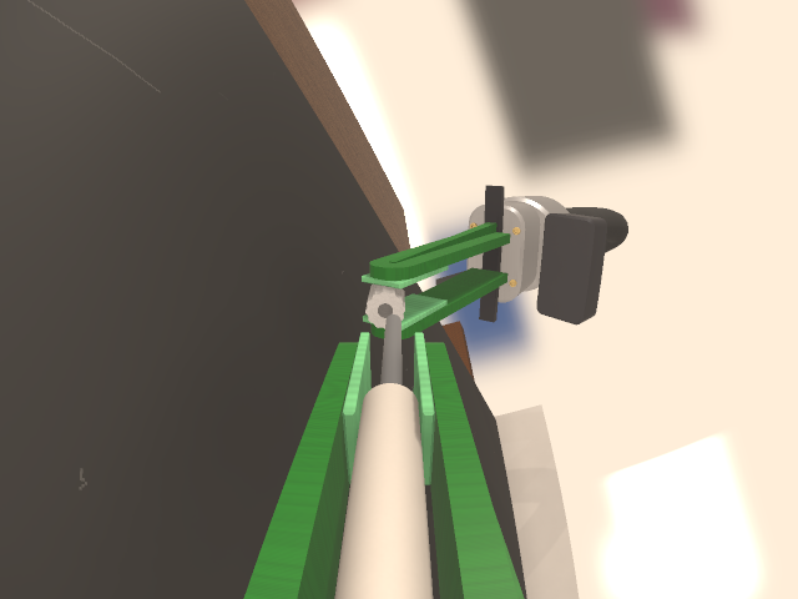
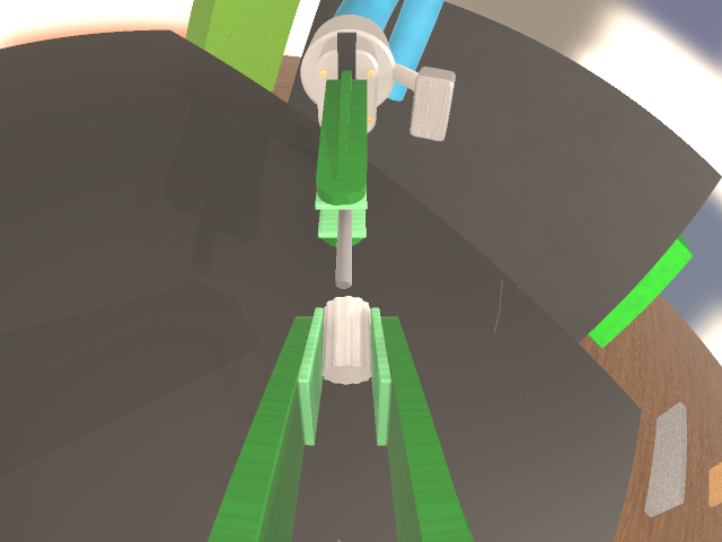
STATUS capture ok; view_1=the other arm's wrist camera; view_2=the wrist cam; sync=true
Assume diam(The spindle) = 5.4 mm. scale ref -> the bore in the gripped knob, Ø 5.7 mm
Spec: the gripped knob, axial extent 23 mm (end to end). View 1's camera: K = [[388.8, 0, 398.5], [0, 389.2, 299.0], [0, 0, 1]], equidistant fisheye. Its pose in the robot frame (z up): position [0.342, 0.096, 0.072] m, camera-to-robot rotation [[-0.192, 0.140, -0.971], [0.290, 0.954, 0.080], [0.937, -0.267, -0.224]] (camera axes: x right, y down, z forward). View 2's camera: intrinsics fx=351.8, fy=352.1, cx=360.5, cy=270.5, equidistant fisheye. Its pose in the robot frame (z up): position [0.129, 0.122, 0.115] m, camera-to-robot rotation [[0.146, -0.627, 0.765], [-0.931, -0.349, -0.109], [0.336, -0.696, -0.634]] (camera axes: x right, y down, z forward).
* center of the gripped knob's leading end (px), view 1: (385, 310)
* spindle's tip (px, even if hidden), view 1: (393, 320)
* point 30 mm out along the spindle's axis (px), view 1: (394, 295)
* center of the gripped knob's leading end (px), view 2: (347, 309)
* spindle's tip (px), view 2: (343, 285)
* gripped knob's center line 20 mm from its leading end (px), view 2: (347, 366)
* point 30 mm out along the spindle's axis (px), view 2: (342, 371)
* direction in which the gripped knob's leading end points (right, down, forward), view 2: [-0.01, -0.77, 0.63]
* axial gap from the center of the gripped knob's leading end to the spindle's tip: 7.1 mm
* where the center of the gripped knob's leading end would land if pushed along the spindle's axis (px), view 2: (347, 290)
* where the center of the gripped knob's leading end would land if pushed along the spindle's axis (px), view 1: (384, 317)
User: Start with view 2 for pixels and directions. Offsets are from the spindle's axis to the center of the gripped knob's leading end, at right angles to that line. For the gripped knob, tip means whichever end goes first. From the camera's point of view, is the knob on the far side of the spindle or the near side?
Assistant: The far side
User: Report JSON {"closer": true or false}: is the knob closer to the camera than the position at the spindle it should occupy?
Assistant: {"closer": false}
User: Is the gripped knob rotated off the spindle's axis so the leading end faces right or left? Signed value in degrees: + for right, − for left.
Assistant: 0.0
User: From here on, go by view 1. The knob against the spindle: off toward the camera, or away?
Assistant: toward the camera
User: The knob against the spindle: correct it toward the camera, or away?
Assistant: away
